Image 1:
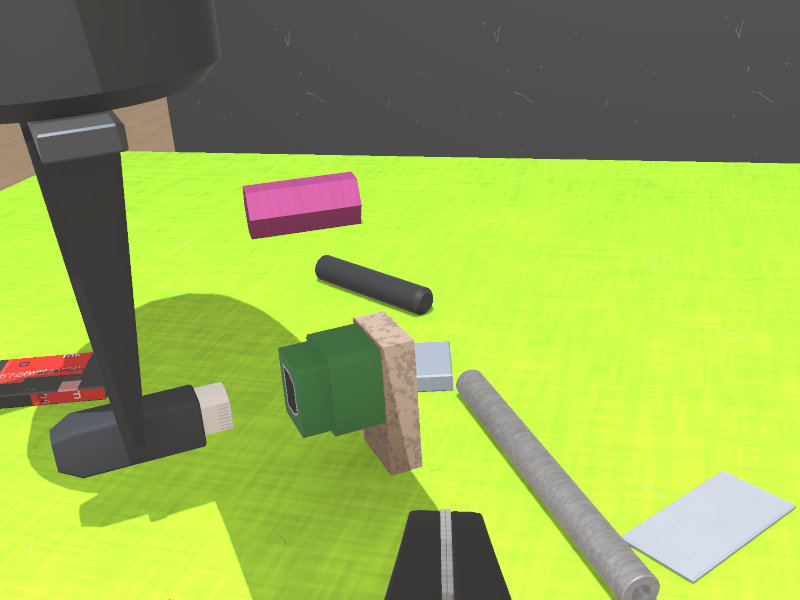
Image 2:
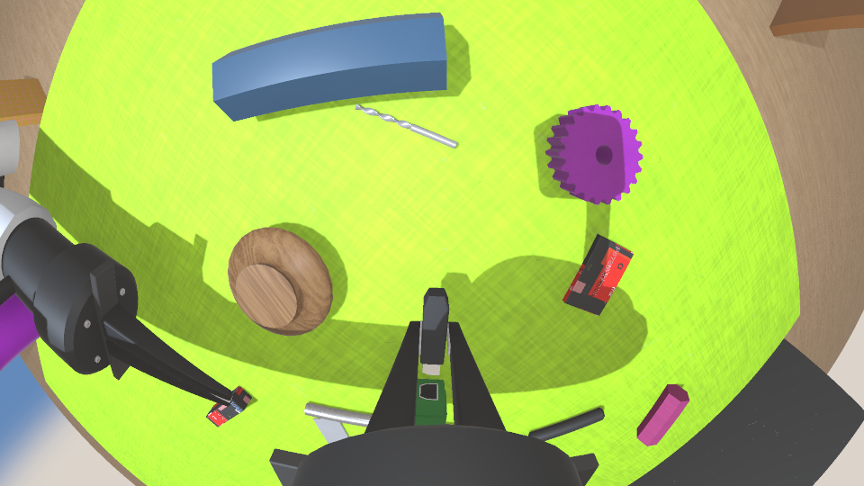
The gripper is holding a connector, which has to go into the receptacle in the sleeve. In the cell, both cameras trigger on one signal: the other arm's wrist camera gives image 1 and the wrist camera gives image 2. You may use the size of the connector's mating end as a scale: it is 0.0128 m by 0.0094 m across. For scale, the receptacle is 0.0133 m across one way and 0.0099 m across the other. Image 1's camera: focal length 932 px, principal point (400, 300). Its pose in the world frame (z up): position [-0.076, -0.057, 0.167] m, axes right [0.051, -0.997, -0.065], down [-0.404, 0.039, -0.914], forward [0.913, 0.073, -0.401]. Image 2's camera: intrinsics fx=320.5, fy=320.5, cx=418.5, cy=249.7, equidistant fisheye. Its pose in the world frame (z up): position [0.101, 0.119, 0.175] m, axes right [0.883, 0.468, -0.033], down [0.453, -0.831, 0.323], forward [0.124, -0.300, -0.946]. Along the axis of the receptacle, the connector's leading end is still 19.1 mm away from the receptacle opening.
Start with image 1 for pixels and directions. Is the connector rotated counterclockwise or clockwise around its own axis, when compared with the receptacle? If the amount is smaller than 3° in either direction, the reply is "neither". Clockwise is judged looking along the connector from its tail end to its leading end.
neither

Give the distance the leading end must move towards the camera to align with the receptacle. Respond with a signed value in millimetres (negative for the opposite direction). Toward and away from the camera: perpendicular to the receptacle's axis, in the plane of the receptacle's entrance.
-0.1

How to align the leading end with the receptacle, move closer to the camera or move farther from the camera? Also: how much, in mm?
0.1 mm farther

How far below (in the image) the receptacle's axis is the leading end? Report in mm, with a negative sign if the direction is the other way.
-0.2

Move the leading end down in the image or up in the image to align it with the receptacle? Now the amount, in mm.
0.2 mm down
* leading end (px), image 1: (228, 407)
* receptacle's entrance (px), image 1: (290, 392)
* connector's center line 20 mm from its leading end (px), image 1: (160, 424)
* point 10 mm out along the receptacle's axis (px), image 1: (258, 400)
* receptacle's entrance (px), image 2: (428, 391)
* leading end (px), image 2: (430, 368)
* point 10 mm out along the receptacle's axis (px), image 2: (429, 379)
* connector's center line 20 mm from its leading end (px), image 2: (433, 340)
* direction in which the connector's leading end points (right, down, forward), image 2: [-0.04, 0.95, 0.32]
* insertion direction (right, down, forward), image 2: [-0.04, 0.95, 0.32]
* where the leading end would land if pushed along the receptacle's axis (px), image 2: (428, 391)
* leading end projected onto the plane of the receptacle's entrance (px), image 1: (290, 391)
